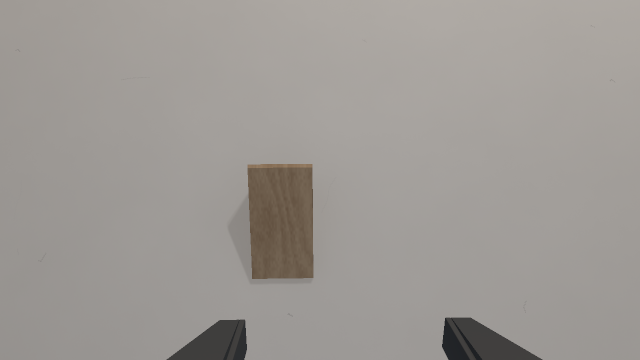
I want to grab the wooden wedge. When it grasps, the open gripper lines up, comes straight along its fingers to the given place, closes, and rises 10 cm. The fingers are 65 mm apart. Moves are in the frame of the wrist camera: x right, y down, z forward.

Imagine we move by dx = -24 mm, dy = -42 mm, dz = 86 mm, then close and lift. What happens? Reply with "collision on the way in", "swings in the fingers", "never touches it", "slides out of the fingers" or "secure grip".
secure grip

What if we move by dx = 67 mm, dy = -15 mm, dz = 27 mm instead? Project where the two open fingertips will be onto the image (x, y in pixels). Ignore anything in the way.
(425, 267) and (581, 265)

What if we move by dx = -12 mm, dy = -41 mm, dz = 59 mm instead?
(248, 199) and (376, 198)

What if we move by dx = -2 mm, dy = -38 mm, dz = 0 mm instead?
(239, 218) and (436, 217)

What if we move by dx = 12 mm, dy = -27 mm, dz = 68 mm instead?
(296, 224) and (418, 223)
